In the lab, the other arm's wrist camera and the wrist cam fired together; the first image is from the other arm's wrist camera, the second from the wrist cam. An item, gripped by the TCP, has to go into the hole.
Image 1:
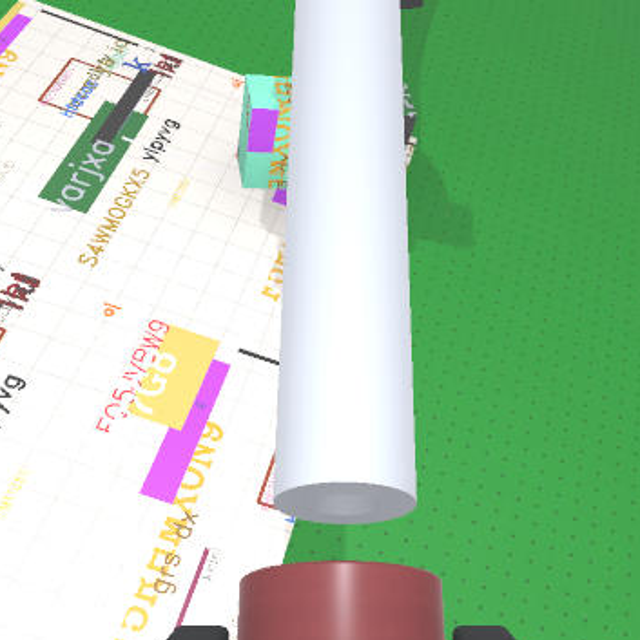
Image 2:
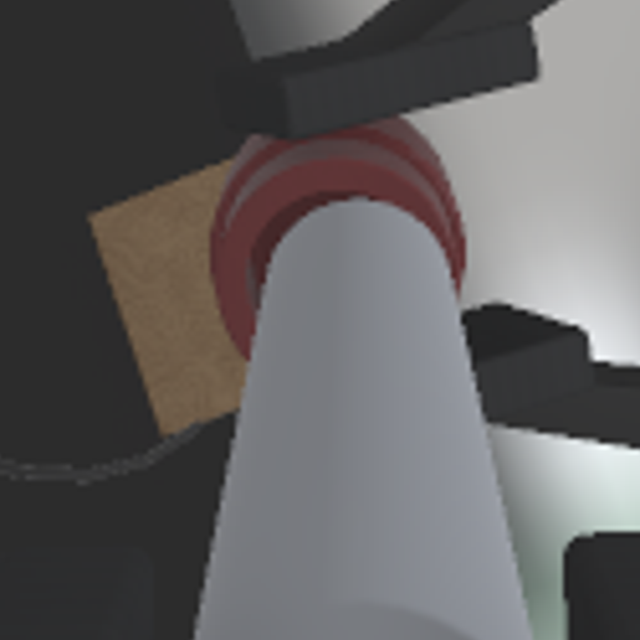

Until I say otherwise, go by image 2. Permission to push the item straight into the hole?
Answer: Not yet. Shift the item 2.1 mm left and 0.9 mm toward the bottom of the picture. Then slide it straight in.
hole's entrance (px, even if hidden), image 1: (340, 581)
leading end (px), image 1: (344, 504)
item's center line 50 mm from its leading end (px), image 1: (346, 198)
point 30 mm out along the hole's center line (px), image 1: (340, 372)
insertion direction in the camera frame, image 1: [0.00, 0.93, -0.38]
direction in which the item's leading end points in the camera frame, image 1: [-0.01, 0.92, -0.38]
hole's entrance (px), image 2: (337, 281)
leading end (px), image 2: (358, 292)
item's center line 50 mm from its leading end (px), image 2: (360, 436)
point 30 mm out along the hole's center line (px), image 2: (337, 353)
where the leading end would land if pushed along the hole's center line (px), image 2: (357, 272)
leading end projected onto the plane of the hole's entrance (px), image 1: (344, 578)
